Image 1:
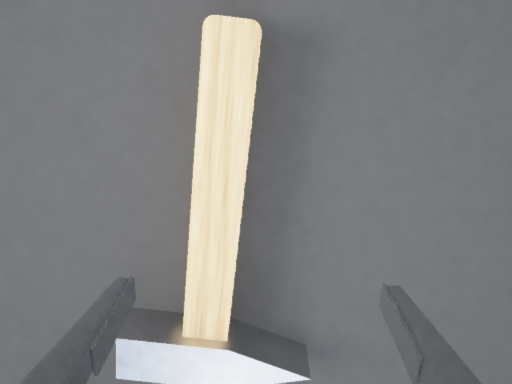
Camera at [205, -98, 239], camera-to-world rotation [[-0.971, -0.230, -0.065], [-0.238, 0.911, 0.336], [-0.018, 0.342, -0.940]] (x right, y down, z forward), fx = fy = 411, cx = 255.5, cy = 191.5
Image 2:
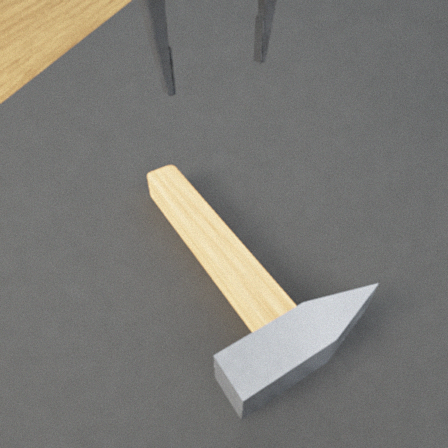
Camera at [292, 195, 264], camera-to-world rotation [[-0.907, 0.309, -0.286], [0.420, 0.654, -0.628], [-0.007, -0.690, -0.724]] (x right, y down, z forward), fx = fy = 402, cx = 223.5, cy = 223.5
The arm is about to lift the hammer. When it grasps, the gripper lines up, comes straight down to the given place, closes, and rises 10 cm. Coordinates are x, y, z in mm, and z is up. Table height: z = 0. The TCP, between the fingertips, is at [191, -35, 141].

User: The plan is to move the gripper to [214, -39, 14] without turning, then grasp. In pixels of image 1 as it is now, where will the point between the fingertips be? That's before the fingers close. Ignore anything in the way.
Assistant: [222, 147]

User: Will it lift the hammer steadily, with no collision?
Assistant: No.
